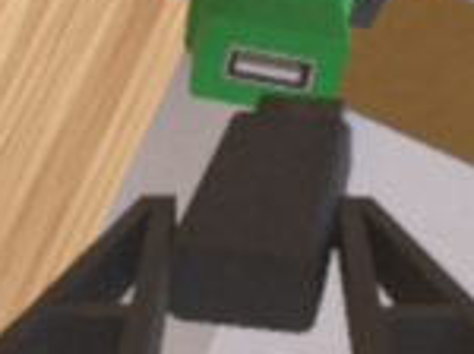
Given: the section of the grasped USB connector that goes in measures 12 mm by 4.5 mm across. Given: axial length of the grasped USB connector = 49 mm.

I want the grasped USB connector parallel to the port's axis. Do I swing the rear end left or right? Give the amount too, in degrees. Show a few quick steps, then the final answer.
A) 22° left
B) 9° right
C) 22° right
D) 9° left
Tip at [302, 110]
30 mm back along its center line: [269, 206]
If it were straight, that would be at [313, 251]
The difference has a component of 42.1 px left
At about 8.56 px/mm, that's 42.1 / 8.56 = 4.9 mm
Its rear end leans asin(4.9 / 30) = 9° that way, so its tip points right
Answer: B
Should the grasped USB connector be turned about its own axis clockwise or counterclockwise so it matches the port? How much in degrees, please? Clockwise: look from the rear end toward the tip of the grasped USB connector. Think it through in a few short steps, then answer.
Across its tip, its midline runs from [260, 106] to [345, 113]
Matched to the port, that would run from [261, 97] to [344, 122]
So it's rolled about 13° counterclockwise
Answer: clockwise, 13°
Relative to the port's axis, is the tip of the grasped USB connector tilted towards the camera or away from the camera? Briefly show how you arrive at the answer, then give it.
Tip at [302, 110]
30 mm back along its center line: [269, 206]
If it were straight, that would be at [313, 251]
The difference has a component of 41.5 px towards the camera
At about 6.9 px/mm, that's 41.5 / 6.9 = 6.0 mm
Its rear end leans asin(6.0 / 30) = 12° that way, so its tip points away from the camera
Answer: away
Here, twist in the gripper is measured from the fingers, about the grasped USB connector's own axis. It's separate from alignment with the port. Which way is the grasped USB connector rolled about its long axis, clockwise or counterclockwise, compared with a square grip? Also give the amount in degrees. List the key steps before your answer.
Across its tip, its midline runs from [260, 106] to [345, 113]
Square in the fingers, that would run from [260, 107] to [345, 113]
So it's rolled about 1° clockwise
Answer: clockwise, 1°
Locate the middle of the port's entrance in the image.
[269, 69]
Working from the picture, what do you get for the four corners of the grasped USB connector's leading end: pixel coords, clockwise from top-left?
[260, 91], [346, 98], [344, 128], [260, 121]
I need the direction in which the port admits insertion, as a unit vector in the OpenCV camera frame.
[0.00, -0.42, 0.91]
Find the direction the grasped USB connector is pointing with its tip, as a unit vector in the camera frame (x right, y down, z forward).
[0.17, -0.23, 0.96]
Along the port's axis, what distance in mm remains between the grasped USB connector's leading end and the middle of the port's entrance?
11.6 mm
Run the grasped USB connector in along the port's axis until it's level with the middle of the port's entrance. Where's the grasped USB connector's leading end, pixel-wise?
[299, 67]
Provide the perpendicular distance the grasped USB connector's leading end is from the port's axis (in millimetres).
4.5 mm
